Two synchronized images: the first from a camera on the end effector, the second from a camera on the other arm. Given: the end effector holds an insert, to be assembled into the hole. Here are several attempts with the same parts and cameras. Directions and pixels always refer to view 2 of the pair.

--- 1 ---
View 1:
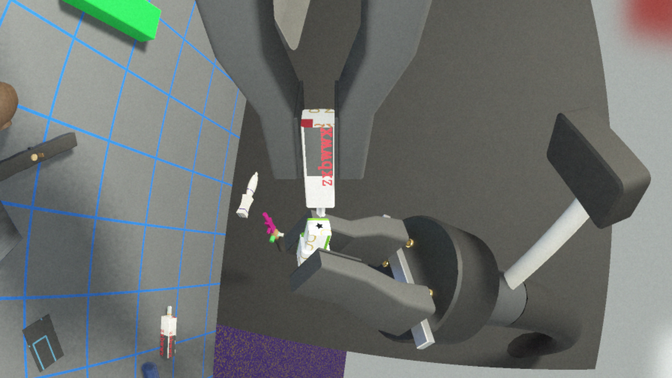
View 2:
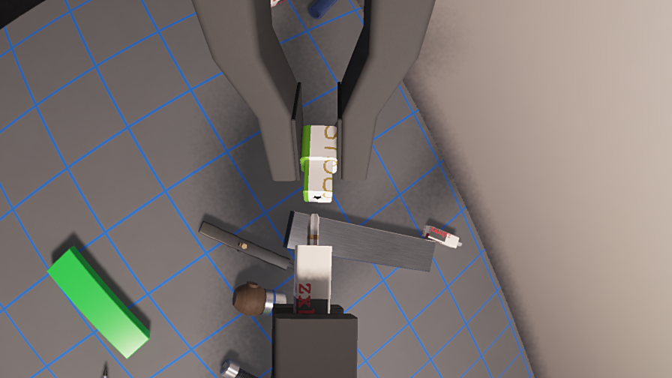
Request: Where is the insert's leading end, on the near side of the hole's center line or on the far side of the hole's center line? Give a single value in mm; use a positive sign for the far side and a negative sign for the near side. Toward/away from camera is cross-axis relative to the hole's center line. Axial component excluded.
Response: 0.1
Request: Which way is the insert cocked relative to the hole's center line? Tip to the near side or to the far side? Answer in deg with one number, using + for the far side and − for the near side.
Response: -12

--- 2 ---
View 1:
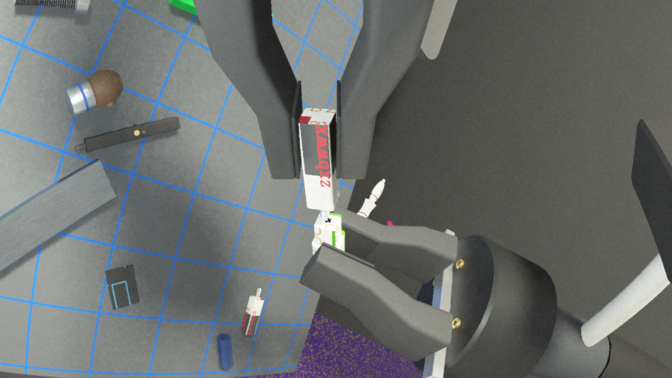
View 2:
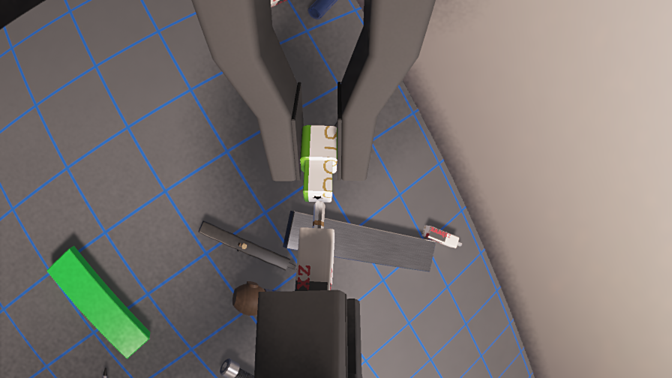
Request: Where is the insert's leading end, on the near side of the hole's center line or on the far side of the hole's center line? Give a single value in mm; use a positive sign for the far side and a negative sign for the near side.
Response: 1.0
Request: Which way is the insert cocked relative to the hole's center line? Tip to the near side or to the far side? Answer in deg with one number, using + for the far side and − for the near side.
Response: -2
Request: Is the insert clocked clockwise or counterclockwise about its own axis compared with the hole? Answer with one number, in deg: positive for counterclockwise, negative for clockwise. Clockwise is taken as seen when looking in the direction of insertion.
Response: 3
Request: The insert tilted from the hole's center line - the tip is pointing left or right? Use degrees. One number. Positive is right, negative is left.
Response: 2
